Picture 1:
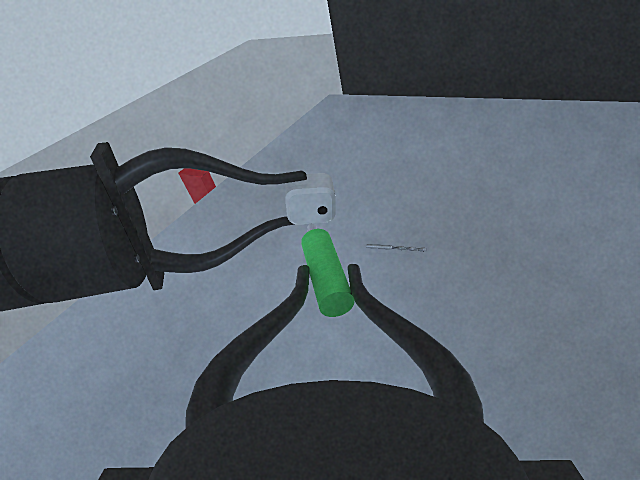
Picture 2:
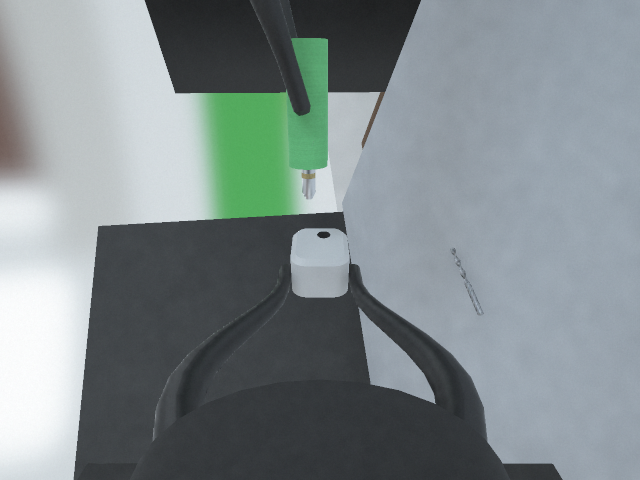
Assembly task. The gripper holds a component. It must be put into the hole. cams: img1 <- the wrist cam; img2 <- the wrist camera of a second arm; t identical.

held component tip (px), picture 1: (310, 225)
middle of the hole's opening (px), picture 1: (322, 210)
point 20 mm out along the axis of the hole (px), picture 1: (325, 230)
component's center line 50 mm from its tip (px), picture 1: (332, 290)
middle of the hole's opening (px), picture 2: (323, 234)
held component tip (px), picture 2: (309, 198)
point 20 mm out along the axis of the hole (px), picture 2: (324, 195)
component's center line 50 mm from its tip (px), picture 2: (306, 65)
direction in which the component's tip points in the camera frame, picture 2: [0.01, 0.91, 0.41]
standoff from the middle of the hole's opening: 22.4 mm
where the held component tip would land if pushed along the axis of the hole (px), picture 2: (309, 243)
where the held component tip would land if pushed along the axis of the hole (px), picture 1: (309, 202)

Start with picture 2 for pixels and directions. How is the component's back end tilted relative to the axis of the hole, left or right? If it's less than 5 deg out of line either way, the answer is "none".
none

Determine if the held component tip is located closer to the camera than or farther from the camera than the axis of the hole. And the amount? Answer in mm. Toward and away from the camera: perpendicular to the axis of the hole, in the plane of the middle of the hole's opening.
closer, 7.7 mm

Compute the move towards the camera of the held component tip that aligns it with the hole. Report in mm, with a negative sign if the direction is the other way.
-7.7

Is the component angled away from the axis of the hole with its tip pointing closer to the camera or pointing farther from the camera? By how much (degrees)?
closer, 8.3 deg

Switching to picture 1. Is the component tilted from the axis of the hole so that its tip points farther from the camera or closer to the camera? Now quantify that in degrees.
0.0 deg

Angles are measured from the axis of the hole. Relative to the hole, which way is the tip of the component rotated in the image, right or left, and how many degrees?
Left, 8.3 degrees

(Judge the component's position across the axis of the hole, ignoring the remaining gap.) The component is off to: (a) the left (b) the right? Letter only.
a

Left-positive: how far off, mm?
7.5 mm
